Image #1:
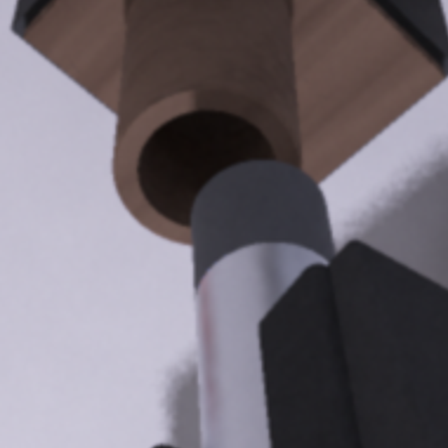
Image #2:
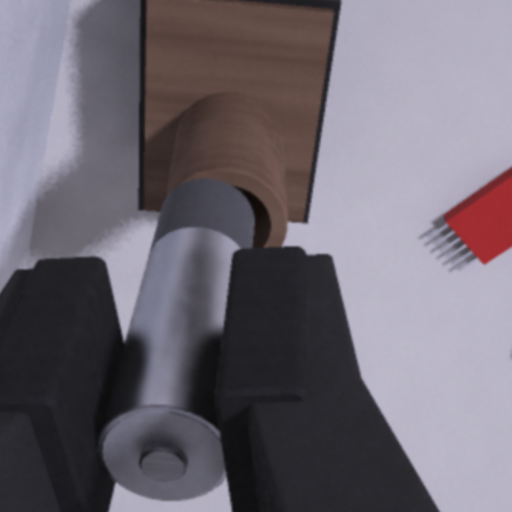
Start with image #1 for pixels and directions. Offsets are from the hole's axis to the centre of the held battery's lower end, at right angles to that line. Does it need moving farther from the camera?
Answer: No.

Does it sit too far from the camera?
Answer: Yes.

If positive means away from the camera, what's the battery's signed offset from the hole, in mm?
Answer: +1.5 mm

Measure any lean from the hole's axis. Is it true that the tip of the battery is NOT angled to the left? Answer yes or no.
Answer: no

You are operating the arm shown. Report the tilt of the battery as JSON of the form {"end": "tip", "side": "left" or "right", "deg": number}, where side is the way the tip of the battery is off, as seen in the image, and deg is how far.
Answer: {"end": "tip", "side": "left", "deg": 2}

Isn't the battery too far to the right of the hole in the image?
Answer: Yes

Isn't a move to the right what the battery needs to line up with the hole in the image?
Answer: No

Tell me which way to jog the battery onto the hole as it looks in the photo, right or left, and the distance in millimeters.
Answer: Left, 5.4 millimeters
